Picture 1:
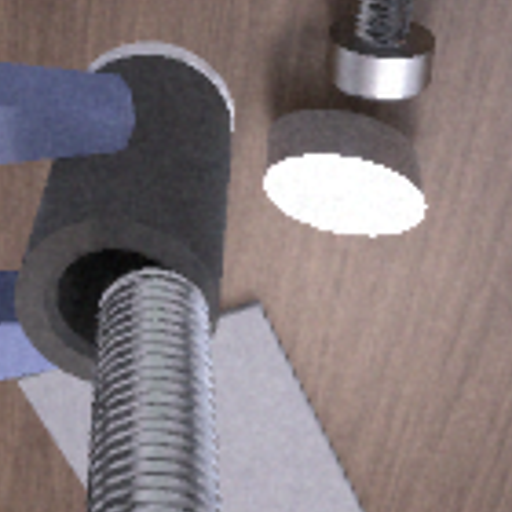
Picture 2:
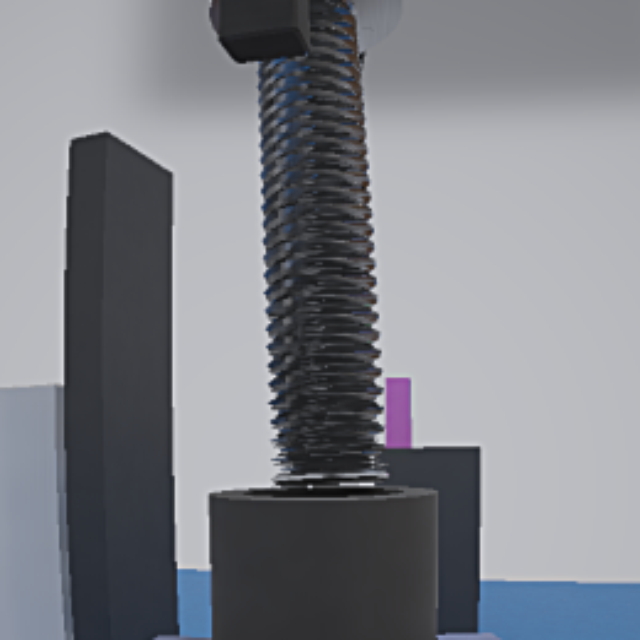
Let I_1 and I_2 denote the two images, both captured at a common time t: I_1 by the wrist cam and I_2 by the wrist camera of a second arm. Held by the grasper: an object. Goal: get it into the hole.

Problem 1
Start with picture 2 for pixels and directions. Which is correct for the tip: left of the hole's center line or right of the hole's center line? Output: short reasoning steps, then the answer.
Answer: Tip at [330, 483], hole at [323, 492]
Gap along the axis ≈ 0.9 mm
Pushed straight in, it lands at [330, 489]
Its miss has a component of 7.1 px right
Scale that way ≈ 7.68 px/mm
Offset = 7.1 / 7.68 = 0.9 mm
Answer: Right
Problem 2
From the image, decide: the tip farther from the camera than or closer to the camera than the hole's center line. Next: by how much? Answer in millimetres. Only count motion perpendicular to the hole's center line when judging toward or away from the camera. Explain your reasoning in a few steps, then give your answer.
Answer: Picture 2: tip at [330, 483], hole at [323, 492]
Picture 1: tip at [153, 313], hole at [116, 306]
Let g be the gap along the axis, d the offset away from picture 2's camera, and s the offset to the right in picture 2
s ≈ 0.9 mm
In picture 2 it looks 1.2 mm out along the axis: 1.0 g + 0.06 d = 1.2
In picture 1 it looks 5.3 mm across the axis (right is positive): 0.95 d + 0.31 s = 5.3
Solving: g = 0.9 mm, d = 5.3 mm
Answer: Farther, 5.3 mm
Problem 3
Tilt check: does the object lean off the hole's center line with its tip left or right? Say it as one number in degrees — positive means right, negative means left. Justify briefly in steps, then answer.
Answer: Tip at [330, 483]
50 mm back along its center line: [313, 141]
If it were straight, that would be at [324, 127]
The difference has a component of 11.1 px left
At about 7.01 px/mm, that's 11.1 / 7.01 = 1.6 mm
Its rear end leans asin(1.6 / 50) = 2° that way, so its tip points right
Answer: 2
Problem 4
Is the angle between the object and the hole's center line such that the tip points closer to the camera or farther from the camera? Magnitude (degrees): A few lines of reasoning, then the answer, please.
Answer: If it were straight, the object would be seen about 87° from end-on
It's seen about 92° from end-on
Its rear end leans 92 - 87 = 5° farther from the camera, so its tip points closer to the camera
Answer: Closer, 5°
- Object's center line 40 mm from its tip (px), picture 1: [153, 501]
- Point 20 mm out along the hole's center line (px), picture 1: [99, 396]
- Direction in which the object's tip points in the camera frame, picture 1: [-0.01, -0.44, 0.90]
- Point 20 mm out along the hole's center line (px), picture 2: [320, 335]
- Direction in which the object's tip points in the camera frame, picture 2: [0.04, 1.00, -0.04]
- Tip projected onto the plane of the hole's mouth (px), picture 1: [153, 309]
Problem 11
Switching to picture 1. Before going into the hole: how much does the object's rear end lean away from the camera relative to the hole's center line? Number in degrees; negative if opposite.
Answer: -3
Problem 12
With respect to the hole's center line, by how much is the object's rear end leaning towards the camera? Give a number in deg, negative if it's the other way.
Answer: 3
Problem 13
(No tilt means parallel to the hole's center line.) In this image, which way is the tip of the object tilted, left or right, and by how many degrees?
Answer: Left, 5 degrees
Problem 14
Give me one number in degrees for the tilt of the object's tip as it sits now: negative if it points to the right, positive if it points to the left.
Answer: +5°
